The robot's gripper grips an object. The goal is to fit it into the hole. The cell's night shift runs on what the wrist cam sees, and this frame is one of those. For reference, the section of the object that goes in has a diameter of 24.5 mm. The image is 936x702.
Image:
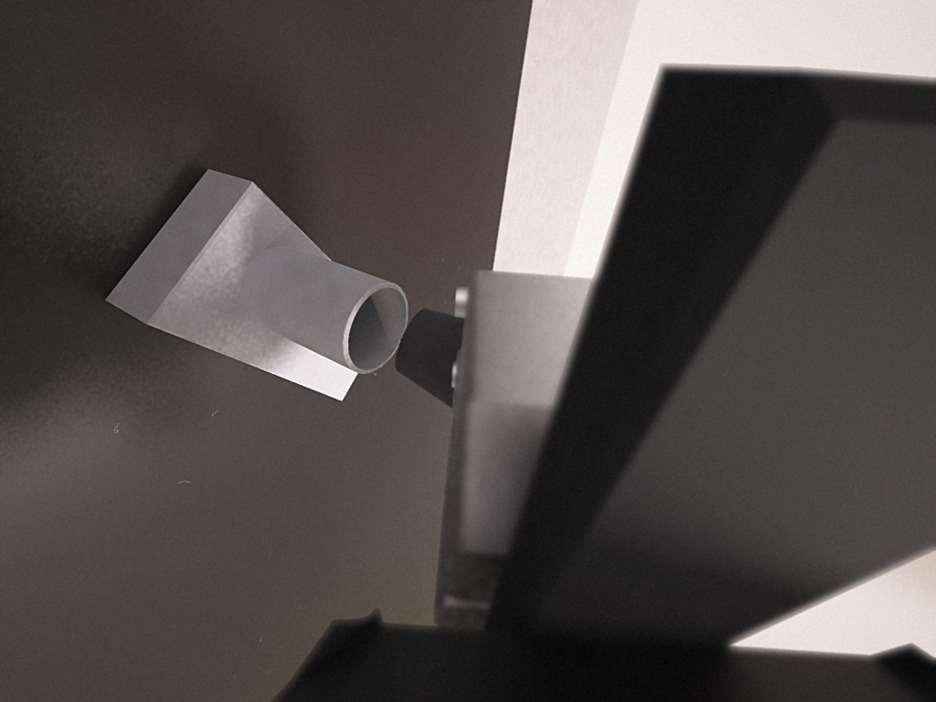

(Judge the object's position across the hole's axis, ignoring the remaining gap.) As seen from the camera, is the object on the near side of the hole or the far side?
near

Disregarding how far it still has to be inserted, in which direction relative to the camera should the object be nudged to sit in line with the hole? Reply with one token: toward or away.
away

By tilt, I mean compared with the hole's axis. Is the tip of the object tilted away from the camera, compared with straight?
No

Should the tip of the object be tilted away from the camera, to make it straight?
Yes

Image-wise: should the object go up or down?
Down
